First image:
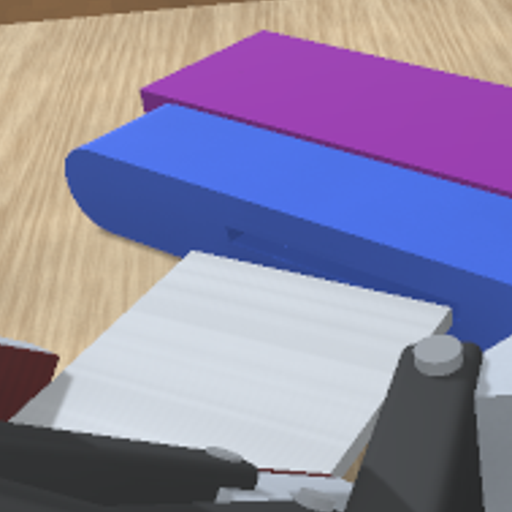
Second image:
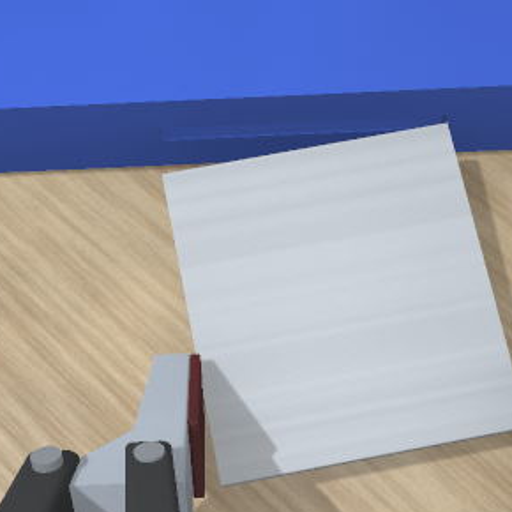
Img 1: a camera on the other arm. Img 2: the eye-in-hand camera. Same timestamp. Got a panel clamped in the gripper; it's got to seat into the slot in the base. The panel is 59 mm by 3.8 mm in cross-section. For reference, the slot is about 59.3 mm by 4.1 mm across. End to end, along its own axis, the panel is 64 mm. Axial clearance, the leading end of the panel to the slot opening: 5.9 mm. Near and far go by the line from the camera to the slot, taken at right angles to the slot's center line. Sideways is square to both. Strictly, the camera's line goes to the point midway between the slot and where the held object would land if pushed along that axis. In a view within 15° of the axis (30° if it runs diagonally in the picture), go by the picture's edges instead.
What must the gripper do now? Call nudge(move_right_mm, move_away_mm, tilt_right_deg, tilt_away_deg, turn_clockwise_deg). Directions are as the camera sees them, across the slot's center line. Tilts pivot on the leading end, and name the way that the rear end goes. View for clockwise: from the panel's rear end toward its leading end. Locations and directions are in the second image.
nudge(0.0, 0.1, -8, -5, 0)
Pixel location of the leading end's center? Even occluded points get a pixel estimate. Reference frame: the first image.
[318, 284]
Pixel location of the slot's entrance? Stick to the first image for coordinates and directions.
[337, 271]
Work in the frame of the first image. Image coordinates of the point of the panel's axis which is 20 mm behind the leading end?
[262, 347]
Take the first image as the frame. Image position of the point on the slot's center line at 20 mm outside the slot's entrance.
[270, 321]
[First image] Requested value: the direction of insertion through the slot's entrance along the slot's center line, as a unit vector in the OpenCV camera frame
[0.51, -0.50, 0.70]
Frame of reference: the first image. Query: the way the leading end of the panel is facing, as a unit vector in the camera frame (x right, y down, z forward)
[0.38, -0.59, 0.72]
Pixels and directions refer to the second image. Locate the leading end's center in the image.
[304, 152]
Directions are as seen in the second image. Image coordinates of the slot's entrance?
[302, 128]
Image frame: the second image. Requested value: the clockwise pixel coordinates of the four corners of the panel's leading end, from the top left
[161, 173], [447, 122], [441, 132], [163, 182]
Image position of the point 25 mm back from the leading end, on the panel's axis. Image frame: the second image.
[330, 266]
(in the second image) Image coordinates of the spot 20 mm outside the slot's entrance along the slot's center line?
[309, 215]
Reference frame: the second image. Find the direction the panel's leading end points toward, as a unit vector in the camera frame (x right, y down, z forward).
[-0.19, -0.97, 0.17]
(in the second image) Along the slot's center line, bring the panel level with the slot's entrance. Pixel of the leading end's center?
[302, 127]
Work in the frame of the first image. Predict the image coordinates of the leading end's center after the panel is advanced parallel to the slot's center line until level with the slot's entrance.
[336, 270]
